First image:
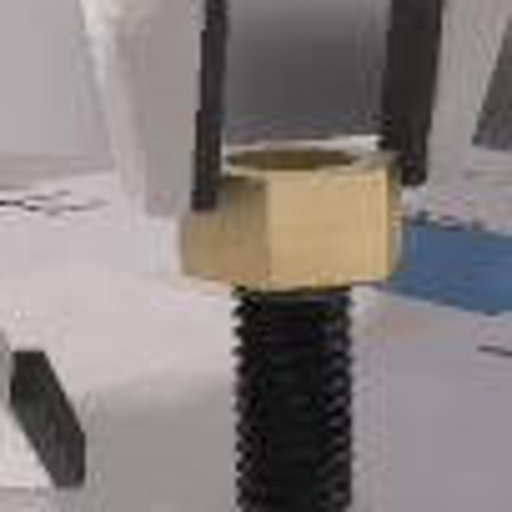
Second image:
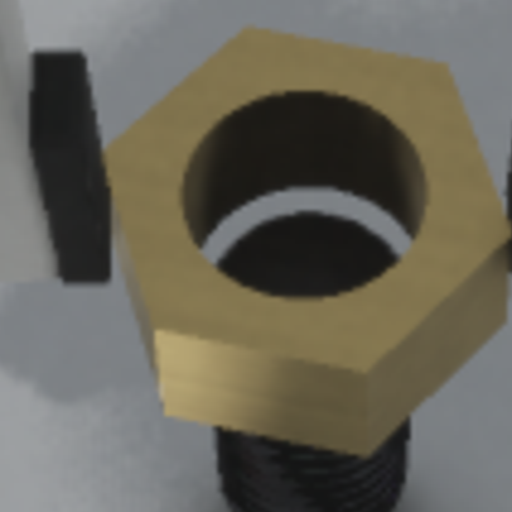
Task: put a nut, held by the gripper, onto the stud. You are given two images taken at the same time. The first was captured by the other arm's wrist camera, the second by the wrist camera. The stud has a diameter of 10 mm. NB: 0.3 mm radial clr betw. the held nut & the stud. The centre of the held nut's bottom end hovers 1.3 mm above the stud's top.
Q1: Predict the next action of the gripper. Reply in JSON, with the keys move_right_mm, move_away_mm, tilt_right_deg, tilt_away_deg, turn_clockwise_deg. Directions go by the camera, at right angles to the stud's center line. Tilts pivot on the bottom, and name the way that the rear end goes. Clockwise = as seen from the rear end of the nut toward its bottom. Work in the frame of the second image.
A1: {"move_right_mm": 0.0, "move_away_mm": 0.2, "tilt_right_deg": 1, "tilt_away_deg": 0, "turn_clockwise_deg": 0}

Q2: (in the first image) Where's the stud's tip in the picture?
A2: (292, 281)

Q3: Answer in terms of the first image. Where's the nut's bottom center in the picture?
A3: (293, 266)

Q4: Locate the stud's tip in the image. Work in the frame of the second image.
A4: (309, 296)

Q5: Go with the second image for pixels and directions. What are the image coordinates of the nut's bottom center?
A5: (308, 286)

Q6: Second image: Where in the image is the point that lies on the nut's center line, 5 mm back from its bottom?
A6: (306, 232)

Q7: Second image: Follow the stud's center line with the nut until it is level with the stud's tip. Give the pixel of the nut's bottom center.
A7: (308, 300)

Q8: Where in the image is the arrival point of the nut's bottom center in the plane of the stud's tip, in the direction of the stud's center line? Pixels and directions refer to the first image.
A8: (293, 281)
